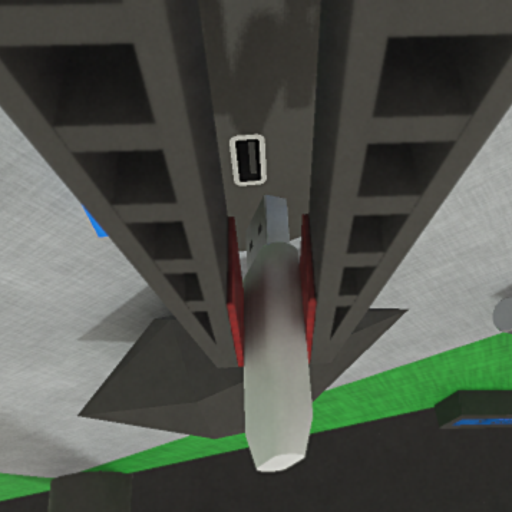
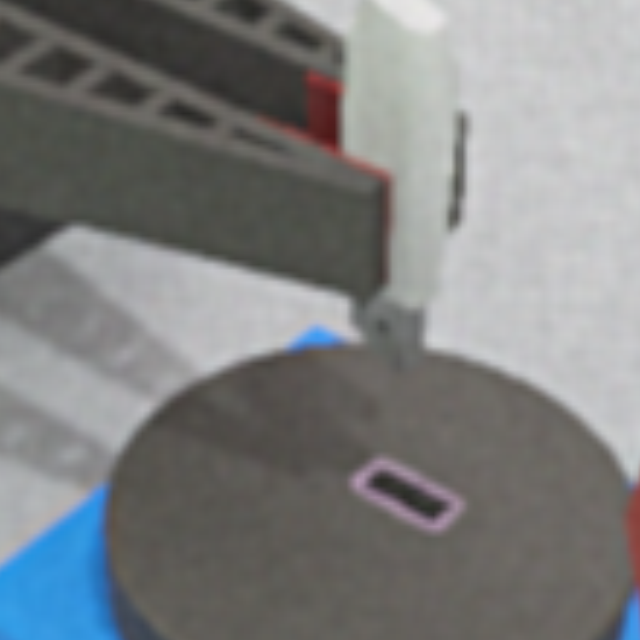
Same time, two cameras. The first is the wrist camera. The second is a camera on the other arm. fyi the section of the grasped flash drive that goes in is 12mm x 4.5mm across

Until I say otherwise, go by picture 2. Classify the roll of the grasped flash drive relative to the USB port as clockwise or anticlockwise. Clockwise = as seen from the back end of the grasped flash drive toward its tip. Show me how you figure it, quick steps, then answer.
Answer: Across its tip, its midline runs from (370, 348) to (399, 337)
Matched to the USB port, that would run from (375, 351) to (395, 334)
So it's rolled about 21° clockwise
Answer: clockwise
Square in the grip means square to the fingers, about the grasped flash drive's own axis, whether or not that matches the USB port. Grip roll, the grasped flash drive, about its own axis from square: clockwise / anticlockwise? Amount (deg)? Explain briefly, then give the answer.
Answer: Across its tip, its midline runs from (370, 348) to (399, 337)
Square in the fingers, that would run from (374, 351) to (395, 334)
So it's rolled about 21° clockwise
Answer: clockwise, 21°
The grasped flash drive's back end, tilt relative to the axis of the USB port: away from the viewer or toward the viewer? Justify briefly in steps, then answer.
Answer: If it were straight, the grasped flash drive would be seen about 53° from end-on
It's seen about 50° from end-on
Its back end leans 53 - 50 = 3° toward the viewer, so its tip points away from the viewer
Answer: toward
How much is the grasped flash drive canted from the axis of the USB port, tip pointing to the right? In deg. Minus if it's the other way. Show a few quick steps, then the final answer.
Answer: Tip at (385, 343)
30 mm back along its center line: (397, 145)
If it were straight, that would be at (403, 139)
The difference has a component of 4.9 px to the left
At about 8.41 px/mm, that's 4.9 / 8.41 = 0.6 mm
Its back end leans asin(0.6 / 30) = 1° that way, so its tip points to the right
Answer: +1
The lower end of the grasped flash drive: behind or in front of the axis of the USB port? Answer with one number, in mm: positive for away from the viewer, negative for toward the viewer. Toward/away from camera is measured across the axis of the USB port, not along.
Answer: +5.4
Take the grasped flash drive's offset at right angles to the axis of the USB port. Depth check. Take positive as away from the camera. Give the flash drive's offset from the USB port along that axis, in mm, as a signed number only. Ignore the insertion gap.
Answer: +5.4
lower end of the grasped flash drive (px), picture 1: (265, 215)
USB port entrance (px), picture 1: (248, 161)
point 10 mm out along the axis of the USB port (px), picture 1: (252, 195)
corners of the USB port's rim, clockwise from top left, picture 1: (234, 140), (259, 138), (261, 180), (239, 182)
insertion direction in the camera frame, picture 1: [-0.11, -0.90, 0.43]
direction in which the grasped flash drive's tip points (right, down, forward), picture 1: [-0.06, -0.90, 0.43]
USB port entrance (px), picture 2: (407, 494)
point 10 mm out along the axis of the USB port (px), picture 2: (413, 439)
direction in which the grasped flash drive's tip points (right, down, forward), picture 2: [0.01, 0.63, 0.78]
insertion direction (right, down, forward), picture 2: [-0.02, 0.66, 0.75]
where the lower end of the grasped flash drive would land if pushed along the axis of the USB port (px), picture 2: (374, 465)
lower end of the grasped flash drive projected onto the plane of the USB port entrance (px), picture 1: (255, 135)
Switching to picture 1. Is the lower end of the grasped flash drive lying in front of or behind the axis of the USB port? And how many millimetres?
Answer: in front, 7.1 mm
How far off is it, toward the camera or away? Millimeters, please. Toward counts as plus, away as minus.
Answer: +7.1 mm
